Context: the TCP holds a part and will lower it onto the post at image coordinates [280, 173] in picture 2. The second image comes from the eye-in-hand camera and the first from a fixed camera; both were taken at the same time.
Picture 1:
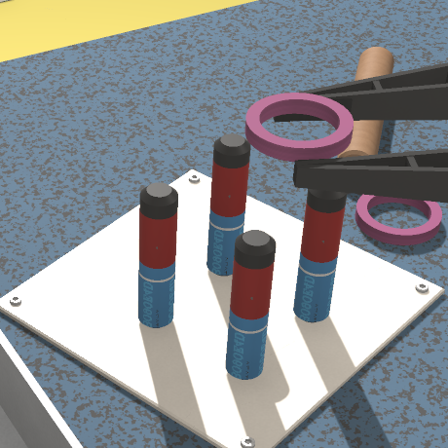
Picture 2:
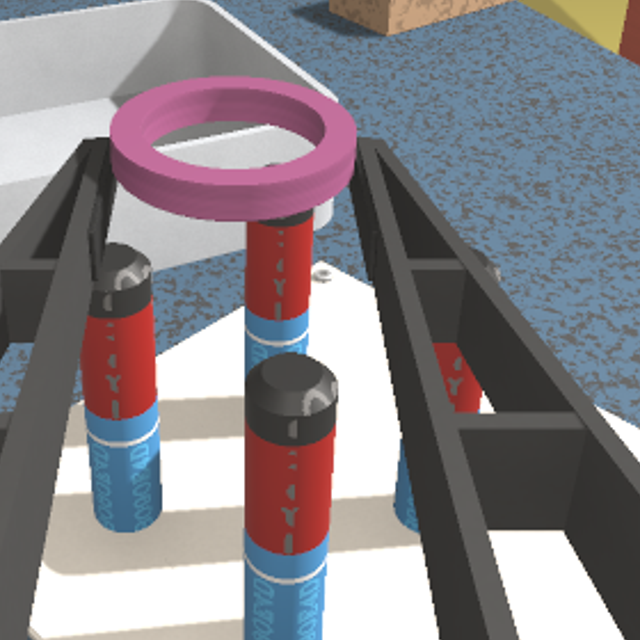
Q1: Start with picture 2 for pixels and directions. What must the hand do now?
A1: Move the part 6.7 mm to the right and 38.0 mm further from the camera. Then slide it straight on.
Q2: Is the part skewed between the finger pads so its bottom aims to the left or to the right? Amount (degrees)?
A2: left, 1 deg
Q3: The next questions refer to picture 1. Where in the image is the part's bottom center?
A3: (297, 134)
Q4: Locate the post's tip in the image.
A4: (159, 189)
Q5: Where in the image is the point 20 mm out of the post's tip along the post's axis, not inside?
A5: (160, 132)
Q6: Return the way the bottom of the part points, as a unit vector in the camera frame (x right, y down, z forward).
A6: [0.05, 0.77, 0.63]
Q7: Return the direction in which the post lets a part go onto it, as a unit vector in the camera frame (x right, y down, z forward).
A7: [0.04, 0.77, 0.64]
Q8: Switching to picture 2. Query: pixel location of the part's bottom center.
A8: (232, 160)
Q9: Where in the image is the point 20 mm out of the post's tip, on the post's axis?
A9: (283, 60)
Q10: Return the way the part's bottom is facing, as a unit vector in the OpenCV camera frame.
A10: [-0.01, 0.87, 0.50]
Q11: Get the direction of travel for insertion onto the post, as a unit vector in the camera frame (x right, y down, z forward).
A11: [0.00, 0.87, 0.50]
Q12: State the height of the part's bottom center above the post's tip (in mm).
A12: 22.6 mm
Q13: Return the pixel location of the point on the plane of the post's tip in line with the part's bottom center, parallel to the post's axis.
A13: (232, 310)
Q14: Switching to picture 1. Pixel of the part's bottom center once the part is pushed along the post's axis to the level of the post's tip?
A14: (290, 199)
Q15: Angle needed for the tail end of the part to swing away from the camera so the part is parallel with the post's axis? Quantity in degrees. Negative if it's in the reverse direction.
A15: -1
